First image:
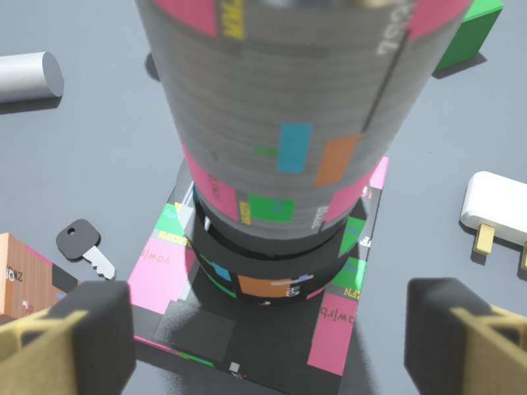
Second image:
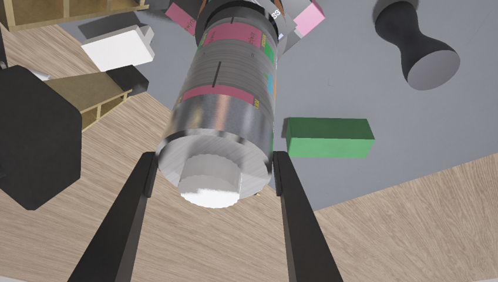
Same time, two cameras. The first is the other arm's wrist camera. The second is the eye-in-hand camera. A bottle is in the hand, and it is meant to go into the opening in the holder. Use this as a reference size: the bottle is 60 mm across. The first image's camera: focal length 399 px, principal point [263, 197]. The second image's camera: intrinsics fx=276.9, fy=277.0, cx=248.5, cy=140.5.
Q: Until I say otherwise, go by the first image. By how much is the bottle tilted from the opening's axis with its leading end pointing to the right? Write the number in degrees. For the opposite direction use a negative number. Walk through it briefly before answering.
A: Leading end at [276, 179]
50 mm back along its center line: [285, 95]
If it were straight, that would be at [278, 84]
The difference has a component of 7.5 px to the right
At about 3.73 px/mm, that's 7.5 / 3.73 = 2.0 mm
Its back end leans asin(2.0 / 50) = 2° that way, so its leading end points to the left
So: -2
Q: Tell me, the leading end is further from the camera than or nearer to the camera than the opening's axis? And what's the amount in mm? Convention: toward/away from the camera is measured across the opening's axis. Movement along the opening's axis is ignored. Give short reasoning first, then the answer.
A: The first image: leading end at [276, 179], opening at [272, 184]
The second image: leading end at [241, 43], opening at [241, 39]
Let g be the gap along the axis, d the offset away from the first image's camera, and s the offset to the right in the first image
s ≈ 1.7 mm
In the first image it looks 1.9 mm out along the axis: 0.5 g + 0.86 d - 0.01 s = 1.9
In the second image it looks 0.0 mm across the axis (right is positive): 0.92 d - 0.39 s = 0.0
Solving: g = 2.6 mm, d = 0.7 mm
So: further, 0.7 mm
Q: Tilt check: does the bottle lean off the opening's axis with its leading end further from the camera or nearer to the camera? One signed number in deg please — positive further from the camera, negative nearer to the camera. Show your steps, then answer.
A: Leading end at [276, 179]
50 mm back along its center line: [285, 95]
If it were straight, that would be at [278, 84]
The difference has a component of 10.5 px nearer to the camera
At about 2.81 px/mm, that's 10.5 / 2.81 = 3.7 mm
Its back end leans asin(3.7 / 50) = 4° that way, so its leading end points further from the camera
So: 4
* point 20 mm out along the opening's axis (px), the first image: [272, 155]
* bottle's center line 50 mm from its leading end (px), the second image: [233, 79]
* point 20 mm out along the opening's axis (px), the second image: [240, 52]
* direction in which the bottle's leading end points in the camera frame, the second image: [0.09, -0.74, 0.66]
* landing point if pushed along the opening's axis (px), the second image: [241, 41]
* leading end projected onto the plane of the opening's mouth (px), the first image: [276, 183]
